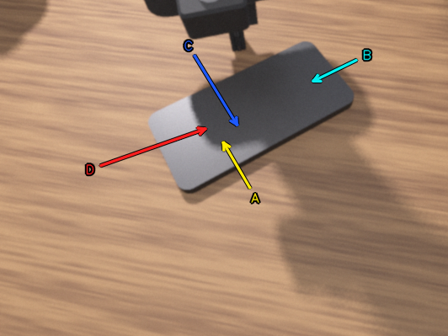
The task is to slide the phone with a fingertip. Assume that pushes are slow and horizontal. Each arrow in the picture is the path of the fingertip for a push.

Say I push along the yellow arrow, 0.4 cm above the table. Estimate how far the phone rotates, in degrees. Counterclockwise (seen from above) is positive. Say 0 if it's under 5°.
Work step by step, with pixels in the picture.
The push goes from (249, 187) to (223, 142).
In the picture, it goes mostly up.
The center of mass is at (252, 110).
The push's line passes left of the center of mass.
Pushing up, left of the center of mass, turns it clockwise.
Answer: -20
